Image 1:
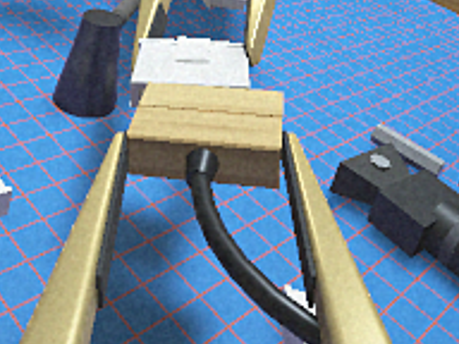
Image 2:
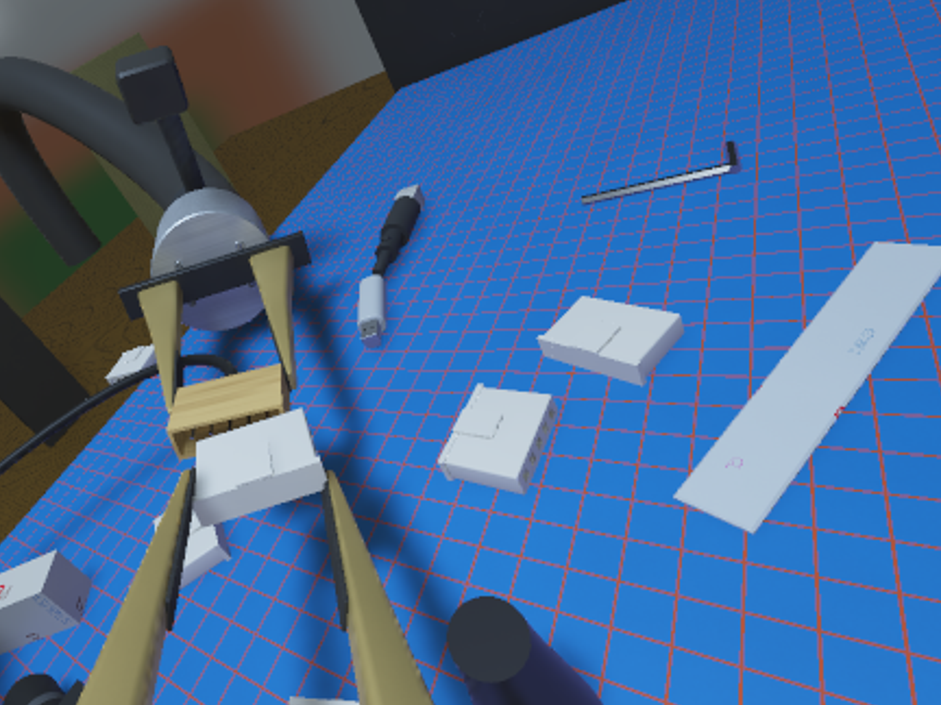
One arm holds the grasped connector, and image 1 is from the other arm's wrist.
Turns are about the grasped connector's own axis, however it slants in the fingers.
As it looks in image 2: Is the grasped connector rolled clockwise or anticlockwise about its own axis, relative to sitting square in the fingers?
anticlockwise

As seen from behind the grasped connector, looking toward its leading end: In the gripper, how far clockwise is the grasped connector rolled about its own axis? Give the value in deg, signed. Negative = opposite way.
-19
